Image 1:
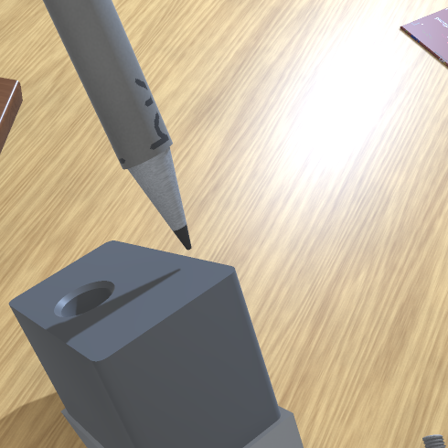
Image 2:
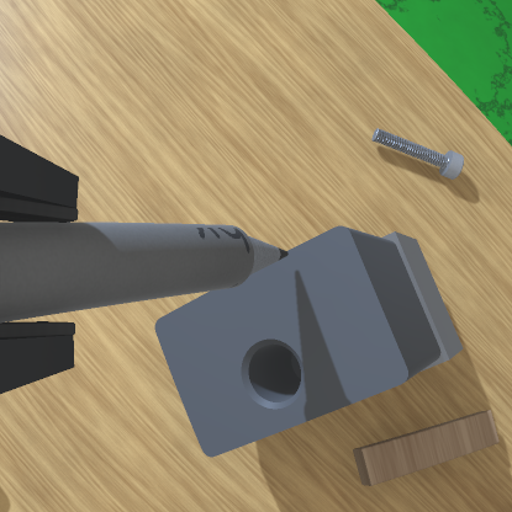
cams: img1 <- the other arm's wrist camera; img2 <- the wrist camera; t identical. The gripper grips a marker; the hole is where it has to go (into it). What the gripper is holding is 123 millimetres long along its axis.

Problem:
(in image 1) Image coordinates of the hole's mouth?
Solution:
x=84, y=298
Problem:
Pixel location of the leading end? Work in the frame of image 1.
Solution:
x=189, y=248
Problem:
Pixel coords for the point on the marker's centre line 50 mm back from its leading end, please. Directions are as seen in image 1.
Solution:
x=123, y=103
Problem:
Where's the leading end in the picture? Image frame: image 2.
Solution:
x=286, y=253
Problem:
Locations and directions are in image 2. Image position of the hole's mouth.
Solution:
x=271, y=374
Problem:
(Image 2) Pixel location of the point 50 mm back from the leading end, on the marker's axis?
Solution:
x=189, y=258
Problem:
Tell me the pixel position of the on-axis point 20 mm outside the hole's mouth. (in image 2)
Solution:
x=243, y=383
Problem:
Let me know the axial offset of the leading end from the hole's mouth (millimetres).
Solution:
4.7 mm
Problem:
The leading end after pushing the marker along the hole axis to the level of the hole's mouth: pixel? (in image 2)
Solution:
x=292, y=254
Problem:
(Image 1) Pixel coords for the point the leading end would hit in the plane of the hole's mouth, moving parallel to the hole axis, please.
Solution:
x=193, y=261
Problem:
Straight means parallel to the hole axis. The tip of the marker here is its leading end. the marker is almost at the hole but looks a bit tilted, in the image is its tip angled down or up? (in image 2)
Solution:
its tip is angled up.
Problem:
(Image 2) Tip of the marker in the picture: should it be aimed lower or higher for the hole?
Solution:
lower
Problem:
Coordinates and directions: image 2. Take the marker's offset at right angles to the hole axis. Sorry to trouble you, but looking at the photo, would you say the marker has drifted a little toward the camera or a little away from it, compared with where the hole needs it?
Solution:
toward
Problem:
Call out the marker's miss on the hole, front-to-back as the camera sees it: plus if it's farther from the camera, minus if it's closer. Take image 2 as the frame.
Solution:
-12.1 mm
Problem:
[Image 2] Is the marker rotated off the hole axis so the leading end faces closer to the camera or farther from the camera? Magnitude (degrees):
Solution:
Closer, 4.1 degrees
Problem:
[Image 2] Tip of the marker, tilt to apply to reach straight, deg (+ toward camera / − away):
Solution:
-4.1°
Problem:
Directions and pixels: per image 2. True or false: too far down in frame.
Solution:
False
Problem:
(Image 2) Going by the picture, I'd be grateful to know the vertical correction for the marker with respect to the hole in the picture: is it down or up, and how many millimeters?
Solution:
Down, 38.4 mm
